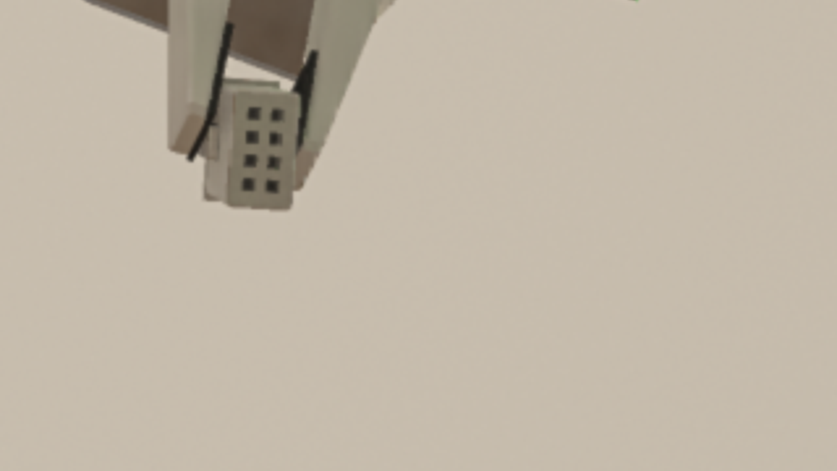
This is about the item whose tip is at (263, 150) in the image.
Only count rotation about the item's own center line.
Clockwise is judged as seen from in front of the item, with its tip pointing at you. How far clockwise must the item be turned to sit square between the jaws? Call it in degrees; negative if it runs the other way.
14

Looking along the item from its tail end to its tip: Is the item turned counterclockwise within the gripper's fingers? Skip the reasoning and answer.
No
